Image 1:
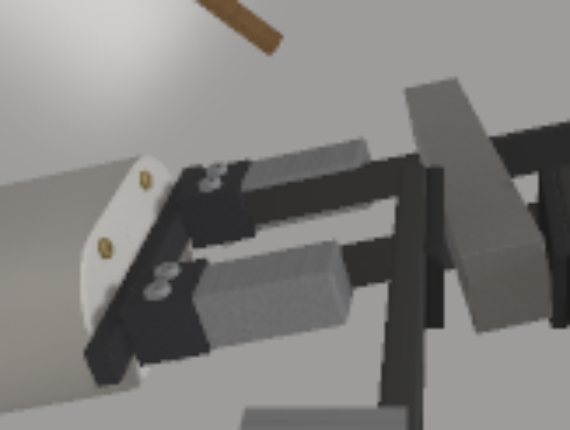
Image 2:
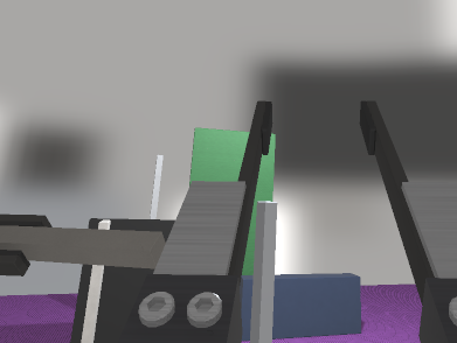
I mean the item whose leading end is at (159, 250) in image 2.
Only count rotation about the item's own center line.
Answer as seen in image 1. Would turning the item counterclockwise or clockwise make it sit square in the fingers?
Clockwise

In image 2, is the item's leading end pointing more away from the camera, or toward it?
Toward

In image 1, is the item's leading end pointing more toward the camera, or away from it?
Away

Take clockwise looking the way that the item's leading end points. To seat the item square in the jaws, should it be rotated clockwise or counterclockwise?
Clockwise
